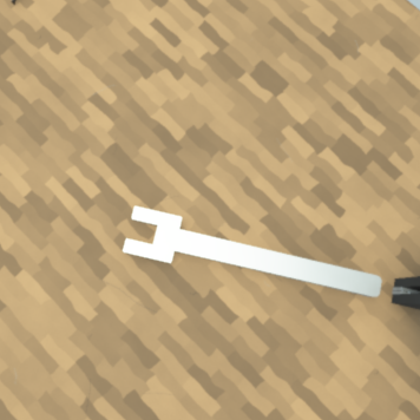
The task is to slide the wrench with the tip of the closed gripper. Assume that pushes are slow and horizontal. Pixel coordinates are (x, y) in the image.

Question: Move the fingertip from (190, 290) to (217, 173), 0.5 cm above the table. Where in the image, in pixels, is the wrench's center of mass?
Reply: (241, 255)

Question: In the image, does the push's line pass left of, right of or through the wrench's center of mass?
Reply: Left of it

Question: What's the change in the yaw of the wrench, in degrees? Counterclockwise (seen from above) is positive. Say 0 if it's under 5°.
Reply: -39
